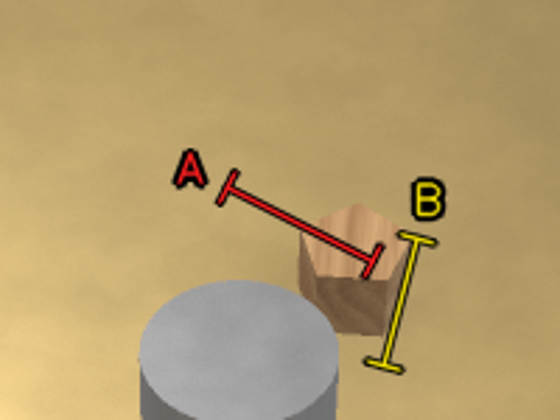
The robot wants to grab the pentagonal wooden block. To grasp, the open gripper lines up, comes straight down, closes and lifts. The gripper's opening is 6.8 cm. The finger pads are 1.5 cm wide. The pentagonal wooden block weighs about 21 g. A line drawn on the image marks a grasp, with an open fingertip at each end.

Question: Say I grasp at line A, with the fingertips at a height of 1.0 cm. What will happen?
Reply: A finger hits the pentagonal wooden block on the way in.
